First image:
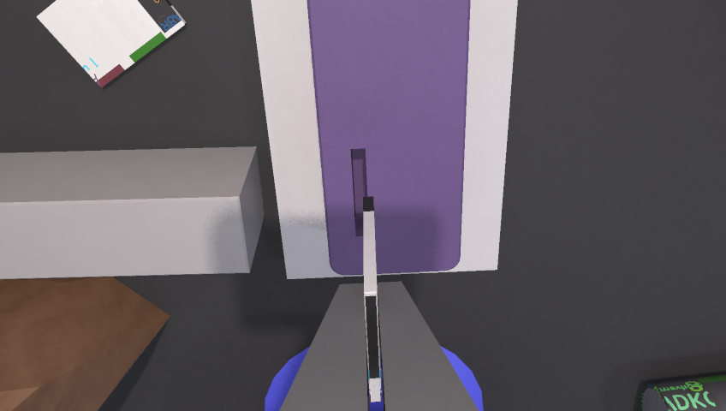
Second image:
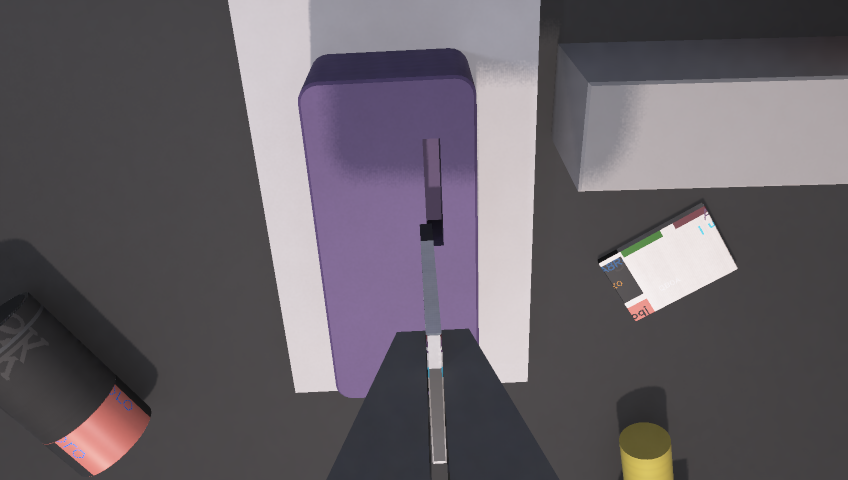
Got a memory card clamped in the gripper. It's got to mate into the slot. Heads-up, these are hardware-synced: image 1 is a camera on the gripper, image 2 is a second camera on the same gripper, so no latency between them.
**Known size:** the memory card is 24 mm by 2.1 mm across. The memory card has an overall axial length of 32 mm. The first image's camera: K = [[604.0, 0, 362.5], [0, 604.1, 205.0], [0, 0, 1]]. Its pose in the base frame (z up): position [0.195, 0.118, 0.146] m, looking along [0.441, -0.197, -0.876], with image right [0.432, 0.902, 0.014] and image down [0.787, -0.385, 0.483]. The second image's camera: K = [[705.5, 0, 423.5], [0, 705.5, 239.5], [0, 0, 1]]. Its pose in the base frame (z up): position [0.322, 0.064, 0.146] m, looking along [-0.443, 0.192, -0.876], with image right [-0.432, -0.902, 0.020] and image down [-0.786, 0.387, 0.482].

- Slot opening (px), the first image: (360, 194)
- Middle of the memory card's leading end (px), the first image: (370, 246)
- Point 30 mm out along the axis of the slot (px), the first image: (361, 259)
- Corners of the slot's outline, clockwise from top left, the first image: (350, 149), (365, 148), (369, 236), (355, 236)
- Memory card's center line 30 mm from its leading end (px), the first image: (373, 342)
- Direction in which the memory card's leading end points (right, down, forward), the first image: [0.00, -0.48, 0.88]
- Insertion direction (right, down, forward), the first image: [-0.01, -0.48, 0.88]
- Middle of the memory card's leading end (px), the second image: (428, 282)
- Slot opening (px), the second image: (433, 194)
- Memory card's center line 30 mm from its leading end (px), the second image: (436, 393)
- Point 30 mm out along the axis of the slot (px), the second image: (438, 265)
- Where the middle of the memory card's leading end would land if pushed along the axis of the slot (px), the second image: (425, 208)
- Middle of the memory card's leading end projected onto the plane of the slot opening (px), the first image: (367, 182)
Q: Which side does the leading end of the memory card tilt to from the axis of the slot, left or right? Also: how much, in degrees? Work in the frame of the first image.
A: Right, 1 degree
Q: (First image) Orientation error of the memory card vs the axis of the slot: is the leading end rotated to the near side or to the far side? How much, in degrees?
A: 0 degrees
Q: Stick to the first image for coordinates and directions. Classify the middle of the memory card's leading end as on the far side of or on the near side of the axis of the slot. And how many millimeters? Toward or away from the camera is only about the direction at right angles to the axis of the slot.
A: Near side, 3.3 mm
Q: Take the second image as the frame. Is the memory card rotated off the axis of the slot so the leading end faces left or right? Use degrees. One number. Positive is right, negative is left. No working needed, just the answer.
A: -1
